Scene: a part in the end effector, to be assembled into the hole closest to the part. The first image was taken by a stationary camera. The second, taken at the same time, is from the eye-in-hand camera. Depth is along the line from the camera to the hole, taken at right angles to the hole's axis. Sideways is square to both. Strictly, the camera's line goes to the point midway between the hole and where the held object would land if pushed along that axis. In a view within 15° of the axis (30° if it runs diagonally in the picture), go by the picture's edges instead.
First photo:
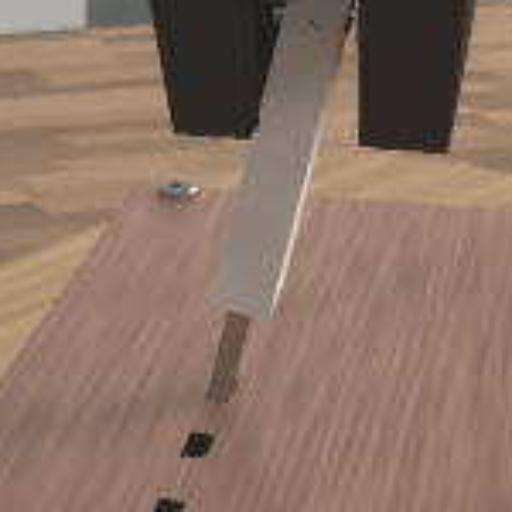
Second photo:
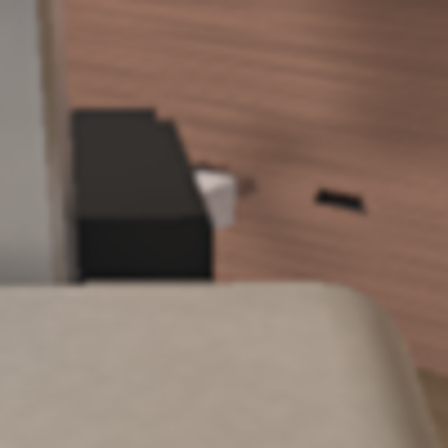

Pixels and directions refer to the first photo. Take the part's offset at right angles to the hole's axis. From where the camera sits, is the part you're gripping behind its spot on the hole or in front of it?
In front

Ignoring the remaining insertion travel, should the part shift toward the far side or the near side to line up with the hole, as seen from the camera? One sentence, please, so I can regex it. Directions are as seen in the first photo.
It should shift toward the far side.

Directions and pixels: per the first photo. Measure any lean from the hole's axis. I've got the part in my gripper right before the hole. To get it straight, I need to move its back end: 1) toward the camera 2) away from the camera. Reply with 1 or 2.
2

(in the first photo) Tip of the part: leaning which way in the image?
Left

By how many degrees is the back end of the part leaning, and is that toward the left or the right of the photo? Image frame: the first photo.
10°, toward the right.
